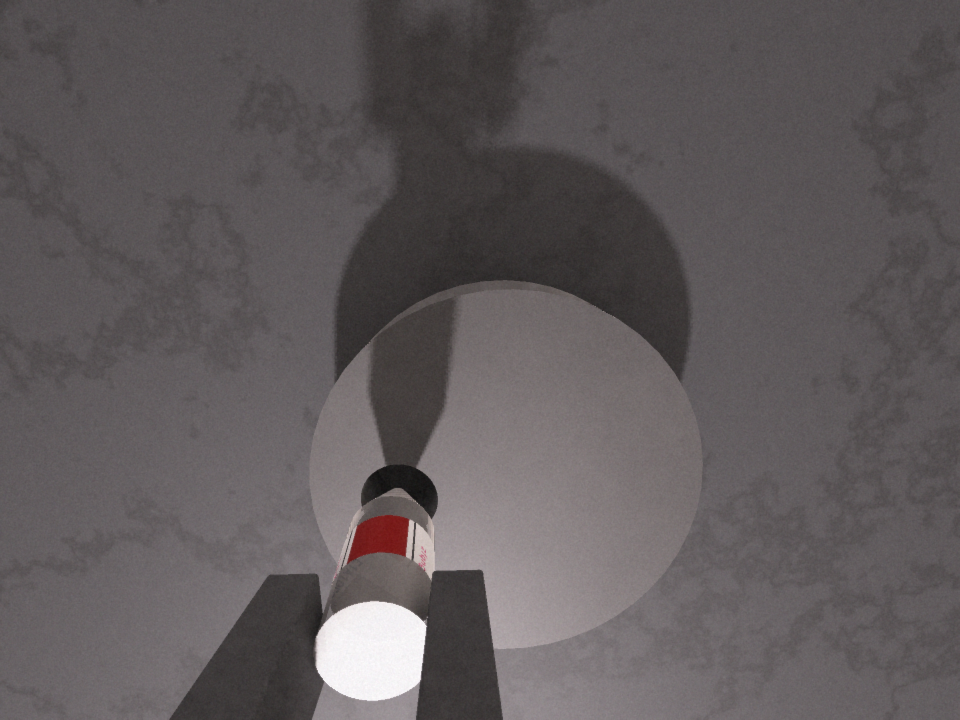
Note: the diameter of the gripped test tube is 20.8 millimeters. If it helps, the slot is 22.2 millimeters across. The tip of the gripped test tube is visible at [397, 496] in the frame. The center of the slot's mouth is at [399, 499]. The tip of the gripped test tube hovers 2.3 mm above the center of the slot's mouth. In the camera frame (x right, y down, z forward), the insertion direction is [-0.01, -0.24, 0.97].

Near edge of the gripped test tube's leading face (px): [399, 488]
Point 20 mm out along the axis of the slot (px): [388, 541]

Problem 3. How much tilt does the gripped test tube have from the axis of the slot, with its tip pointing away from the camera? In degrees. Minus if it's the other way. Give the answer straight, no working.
1

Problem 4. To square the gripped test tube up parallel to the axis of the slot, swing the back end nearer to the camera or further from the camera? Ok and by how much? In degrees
Further, 1°
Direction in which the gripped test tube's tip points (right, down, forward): [-0.08, -0.24, 0.97]
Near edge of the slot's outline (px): [408, 465]
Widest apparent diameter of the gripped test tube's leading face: 19 px
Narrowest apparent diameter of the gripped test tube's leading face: 17 px

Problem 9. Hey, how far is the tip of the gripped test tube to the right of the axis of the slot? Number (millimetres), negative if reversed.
-1

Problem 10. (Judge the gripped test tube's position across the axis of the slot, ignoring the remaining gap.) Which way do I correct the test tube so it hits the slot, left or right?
right

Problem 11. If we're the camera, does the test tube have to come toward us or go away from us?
away from us

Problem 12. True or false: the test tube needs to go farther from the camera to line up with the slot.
True
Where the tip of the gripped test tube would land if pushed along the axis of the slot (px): [398, 492]
